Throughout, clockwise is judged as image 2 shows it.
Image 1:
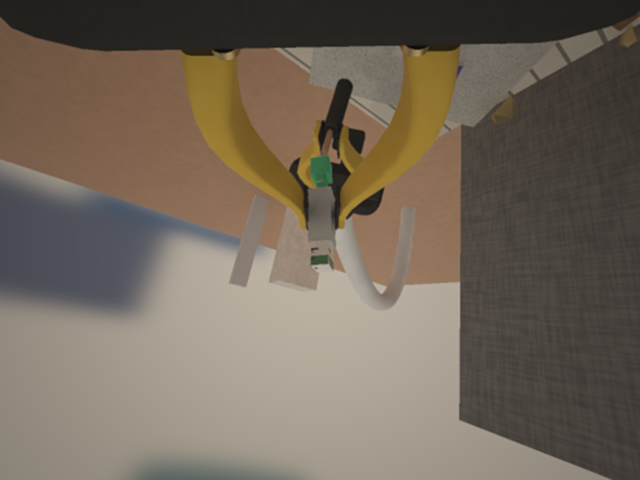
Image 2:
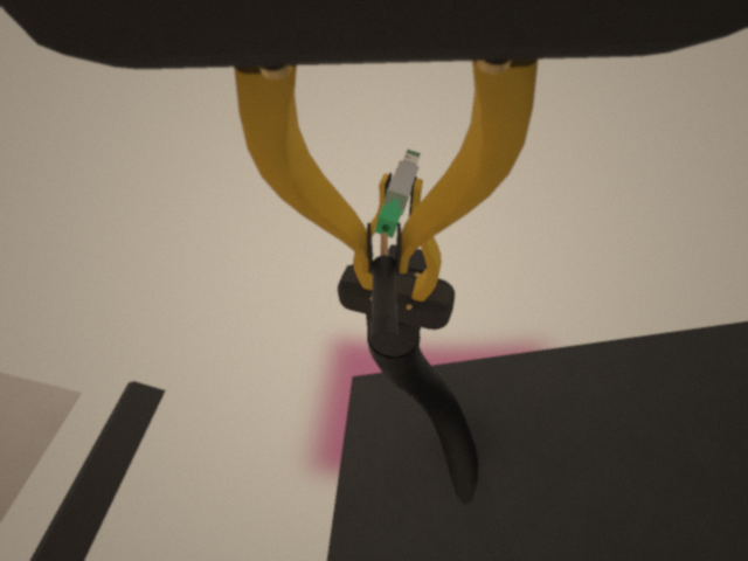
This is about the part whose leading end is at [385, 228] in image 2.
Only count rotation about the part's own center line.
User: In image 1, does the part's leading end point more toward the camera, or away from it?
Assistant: Away
